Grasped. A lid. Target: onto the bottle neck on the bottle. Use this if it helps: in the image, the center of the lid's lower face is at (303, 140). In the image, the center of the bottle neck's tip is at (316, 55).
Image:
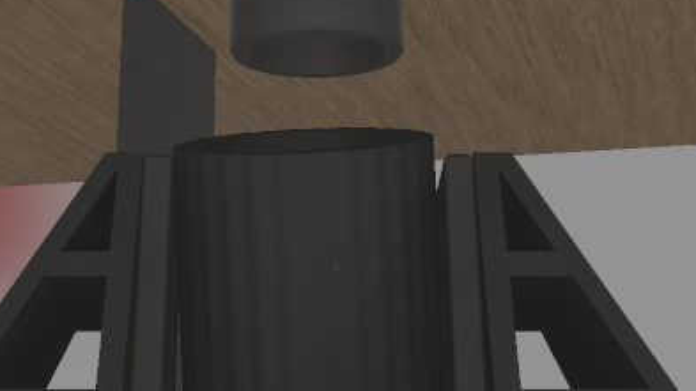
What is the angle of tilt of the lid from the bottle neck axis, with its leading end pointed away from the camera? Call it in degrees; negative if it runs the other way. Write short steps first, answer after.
If it were straight, the lid would be seen about 77° from end-on
It's seen about 95° from end-on
Its back end leans 95 - 77 = 18° away from the camera, so its leading end points toward the camera
Final answer: -18
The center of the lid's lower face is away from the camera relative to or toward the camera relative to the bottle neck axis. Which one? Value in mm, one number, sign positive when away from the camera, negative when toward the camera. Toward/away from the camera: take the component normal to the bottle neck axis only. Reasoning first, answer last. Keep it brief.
Leading end at (303, 140), bottle neck at (316, 55)
Gap along the axis ≈ 6.9 mm
Pushed straight on, it lands at (302, 61)
Its miss has a component of 6.7 px away from the camera
Scale that way ≈ 3.29 px/mm
Offset = 6.7 / 3.29 = 2.0 mm
Final answer: 2.0
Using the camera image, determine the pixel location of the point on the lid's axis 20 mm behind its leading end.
(314, 379)
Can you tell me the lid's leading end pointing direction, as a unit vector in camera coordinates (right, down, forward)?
[-0.05, -1.00, 0.06]
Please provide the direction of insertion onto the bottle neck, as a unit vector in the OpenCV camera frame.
[0.00, -0.93, 0.38]
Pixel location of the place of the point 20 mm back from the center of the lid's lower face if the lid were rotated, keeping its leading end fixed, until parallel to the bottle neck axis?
(303, 386)
